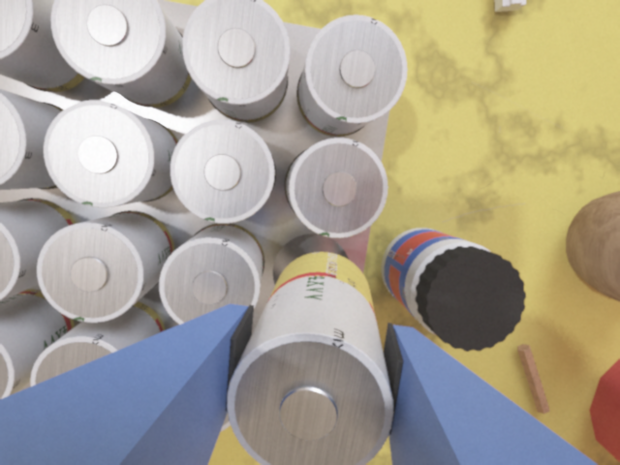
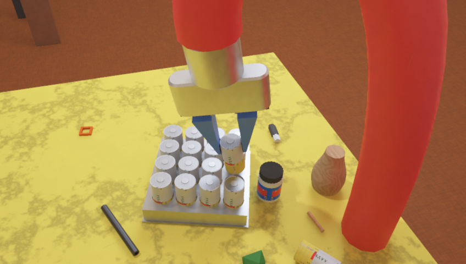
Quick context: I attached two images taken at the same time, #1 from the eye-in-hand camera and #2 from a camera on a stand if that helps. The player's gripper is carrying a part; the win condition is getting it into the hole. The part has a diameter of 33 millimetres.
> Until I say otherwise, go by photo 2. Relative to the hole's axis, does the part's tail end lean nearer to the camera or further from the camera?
Nearer
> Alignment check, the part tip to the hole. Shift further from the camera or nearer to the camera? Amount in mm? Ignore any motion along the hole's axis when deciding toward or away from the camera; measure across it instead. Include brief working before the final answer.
Photo 2: leading end at (235, 166), hole at (234, 181)
Photo 1: leading end at (322, 298), hole at (312, 272)
Let g be the gap along the axis, d the offset away from photo 2's camera, and s the offset to the right in photo 2
s ≈ 0.0 mm
In photo 2 it looks 25.2 mm out along the axis: 0.65 g + 0.76 d = 25.2
In photo 1 it looks 9.5 mm out along the axis: 0.25 g - 0.85 d + 0.46 s = 9.5
Solving: g = 38.6 mm, d = 0.2 mm
Answer: Nearer, 0.2 mm
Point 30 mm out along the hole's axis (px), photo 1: (319, 291)
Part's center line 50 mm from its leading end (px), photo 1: (312, 379)
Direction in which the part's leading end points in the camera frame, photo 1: [0.07, -0.20, 0.98]
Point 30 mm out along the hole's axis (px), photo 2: (235, 169)
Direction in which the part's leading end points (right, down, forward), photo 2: [0.12, 0.68, 0.72]
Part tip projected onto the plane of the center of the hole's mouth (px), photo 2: (234, 181)
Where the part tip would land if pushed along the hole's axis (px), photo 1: (312, 271)
